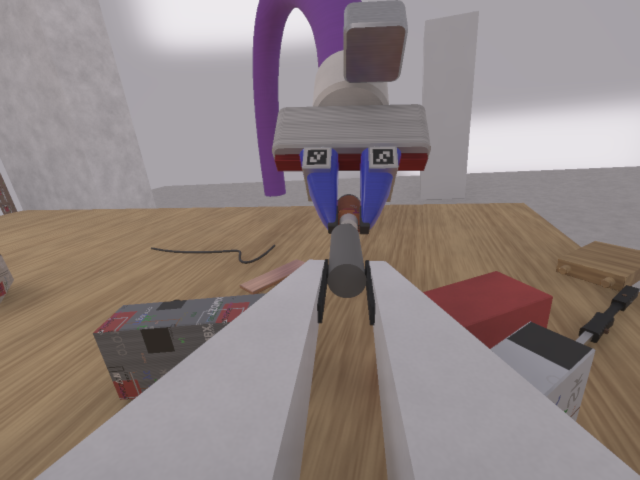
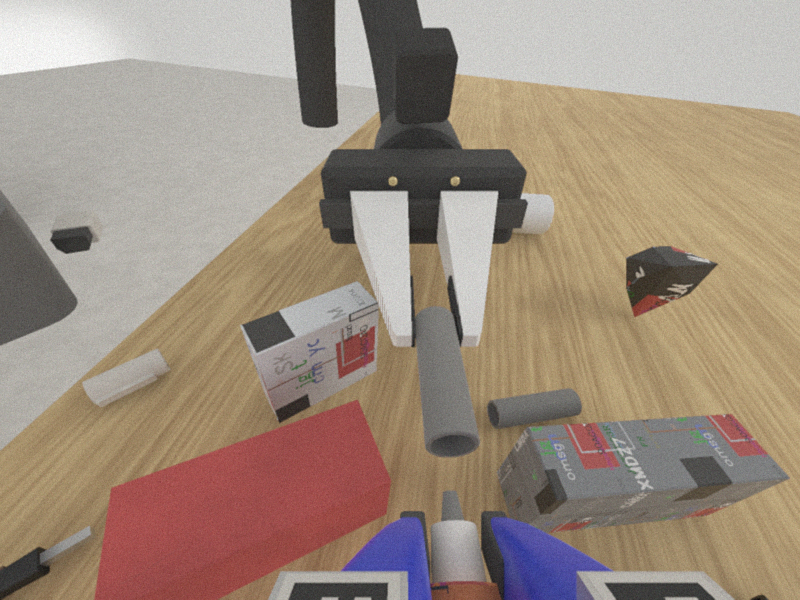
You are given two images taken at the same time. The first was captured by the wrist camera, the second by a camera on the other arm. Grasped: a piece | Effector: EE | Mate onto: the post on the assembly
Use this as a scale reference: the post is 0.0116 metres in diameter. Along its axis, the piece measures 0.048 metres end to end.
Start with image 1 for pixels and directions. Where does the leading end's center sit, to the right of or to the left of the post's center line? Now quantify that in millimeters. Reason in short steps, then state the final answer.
Leading end at (345, 236), post at (348, 231)
Gap along the axis ≈ 11.2 mm
Pushed straight on, it lands at (345, 230)
Its miss has a component of 3.4 px to the left
Scale that way ≈ 1.77 px/mm
Offset = 3.4 / 1.77 = 1.9 mm
Answer: 1.9 mm left

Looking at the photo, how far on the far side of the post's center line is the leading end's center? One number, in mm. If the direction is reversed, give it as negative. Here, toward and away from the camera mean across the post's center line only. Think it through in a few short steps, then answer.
Image 1: leading end at (345, 236), post at (348, 231)
Image 2: leading end at (452, 445), post at (449, 492)
Let g be the gap along the axis, d the offset away from image 1's camera, and s the offset to the right in image 1
s ≈ -1.9 mm
In image 1 it looks 2.6 mm out along the axis: 0.32 g + 0.95 d + 0.02 s = 2.6
In image 2 it looks 10.9 mm out along the axis: 0.95 g - 0.3 d + 0.04 s = 10.9
Solving: g = 11.2 mm, d = -1.0 mm
Answer: -1.0

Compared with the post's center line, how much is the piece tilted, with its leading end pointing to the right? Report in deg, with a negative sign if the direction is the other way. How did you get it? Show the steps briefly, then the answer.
Leading end at (345, 236)
30 mm back along its center line: (346, 261)
If it were straight, that would be at (344, 259)
The difference has a component of 1.9 px to the right
At about 2.28 px/mm, that's 1.9 / 2.28 = 0.8 mm
Its tail end leans asin(0.8 / 30) = 2° that way, so its leading end points to the left
Answer: -2

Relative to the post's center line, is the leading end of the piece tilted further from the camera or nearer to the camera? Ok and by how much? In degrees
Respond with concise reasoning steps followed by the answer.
If it were straight, the piece would be seen about 20° from end-on
It's seen about 21° from end-on
Its tail end leans 21 - 20 = 1° further from the camera, so its leading end points nearer to the camera
Answer: 1° nearer
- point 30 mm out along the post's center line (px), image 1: (348, 252)
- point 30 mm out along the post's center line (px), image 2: (439, 387)
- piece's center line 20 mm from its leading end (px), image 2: (443, 383)
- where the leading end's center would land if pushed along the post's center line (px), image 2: (457, 491)
